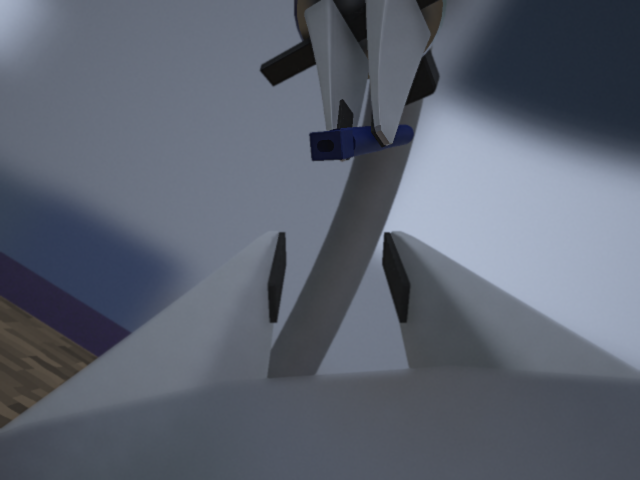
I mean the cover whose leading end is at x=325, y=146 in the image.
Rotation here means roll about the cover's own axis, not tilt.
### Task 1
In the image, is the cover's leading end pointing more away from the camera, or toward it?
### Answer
Toward
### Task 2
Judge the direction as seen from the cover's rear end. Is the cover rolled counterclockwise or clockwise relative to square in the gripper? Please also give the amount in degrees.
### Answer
16° counterclockwise
